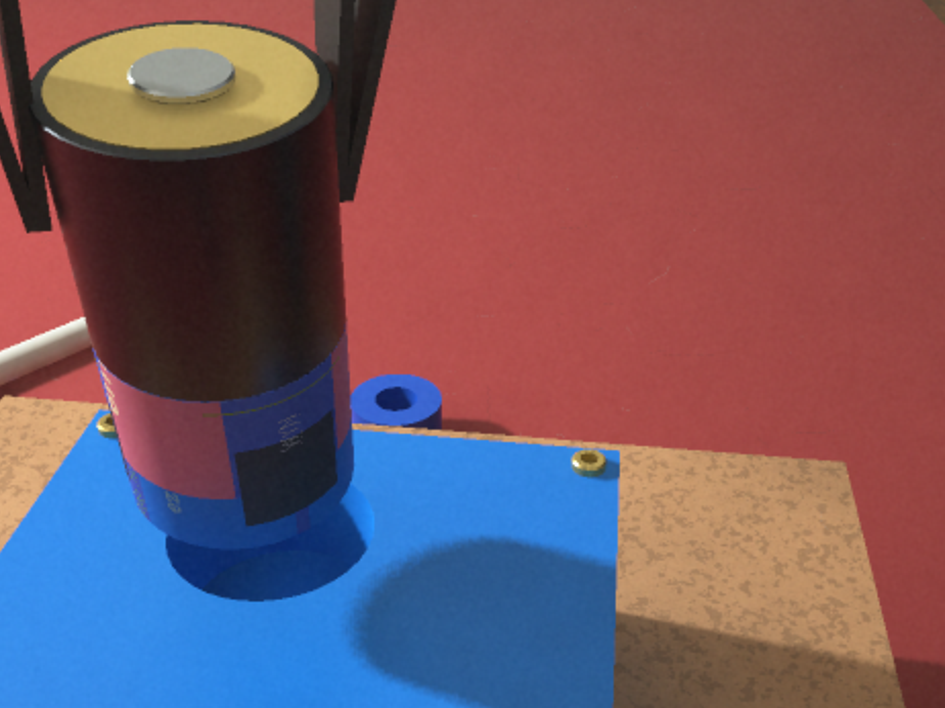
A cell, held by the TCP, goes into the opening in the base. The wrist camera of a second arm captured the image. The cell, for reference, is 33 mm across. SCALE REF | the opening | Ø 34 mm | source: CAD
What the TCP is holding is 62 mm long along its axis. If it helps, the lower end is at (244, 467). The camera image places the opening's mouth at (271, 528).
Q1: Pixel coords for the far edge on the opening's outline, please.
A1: (261, 467)

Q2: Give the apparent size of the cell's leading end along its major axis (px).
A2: 224

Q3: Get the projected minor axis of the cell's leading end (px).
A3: 154

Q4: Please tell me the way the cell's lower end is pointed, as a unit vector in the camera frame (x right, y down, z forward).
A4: [-0.05, 0.70, 0.71]

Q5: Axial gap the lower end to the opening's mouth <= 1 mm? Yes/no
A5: No

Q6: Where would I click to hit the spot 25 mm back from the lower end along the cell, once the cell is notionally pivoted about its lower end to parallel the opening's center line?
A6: (221, 323)

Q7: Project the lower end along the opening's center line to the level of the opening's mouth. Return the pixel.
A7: (257, 554)

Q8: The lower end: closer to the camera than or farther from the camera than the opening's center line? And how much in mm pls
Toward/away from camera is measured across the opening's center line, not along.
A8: 6 mm closer

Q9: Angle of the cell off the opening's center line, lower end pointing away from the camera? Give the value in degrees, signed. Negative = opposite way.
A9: 8

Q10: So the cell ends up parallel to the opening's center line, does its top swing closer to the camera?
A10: No

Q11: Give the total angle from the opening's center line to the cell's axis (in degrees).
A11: 8
